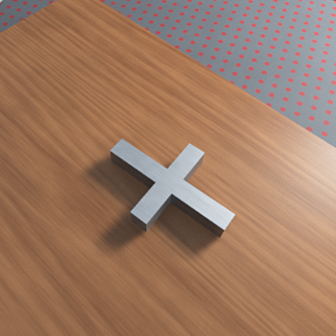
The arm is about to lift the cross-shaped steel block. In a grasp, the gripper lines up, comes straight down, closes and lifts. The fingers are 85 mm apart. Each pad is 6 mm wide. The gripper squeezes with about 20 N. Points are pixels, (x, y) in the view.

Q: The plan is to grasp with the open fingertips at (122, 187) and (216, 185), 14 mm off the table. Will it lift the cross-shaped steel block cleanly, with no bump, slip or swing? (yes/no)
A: yes
